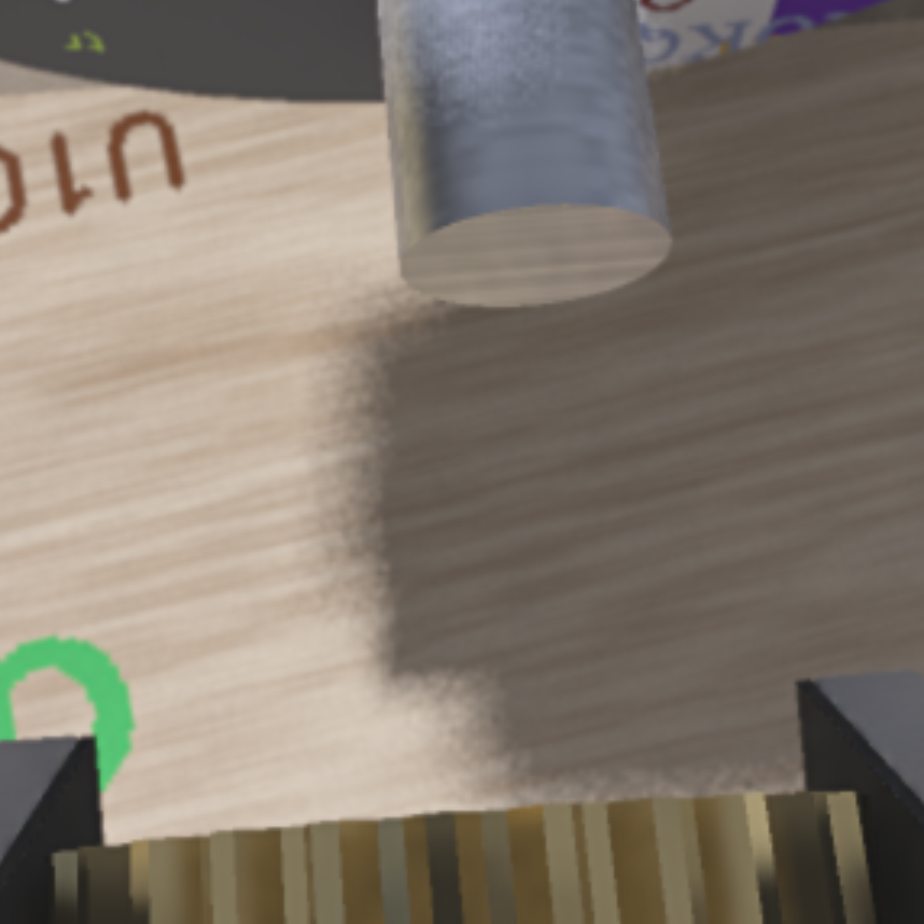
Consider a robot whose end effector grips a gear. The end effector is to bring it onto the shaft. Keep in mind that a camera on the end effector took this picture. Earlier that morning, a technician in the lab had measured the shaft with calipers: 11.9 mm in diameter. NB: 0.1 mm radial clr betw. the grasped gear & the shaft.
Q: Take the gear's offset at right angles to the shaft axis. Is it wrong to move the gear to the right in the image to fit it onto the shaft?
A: No

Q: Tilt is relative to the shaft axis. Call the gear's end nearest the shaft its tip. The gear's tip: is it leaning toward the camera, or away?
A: toward

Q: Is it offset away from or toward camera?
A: Away

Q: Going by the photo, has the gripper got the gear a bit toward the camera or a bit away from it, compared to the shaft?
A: A bit away from the camera, 14.7 mm.
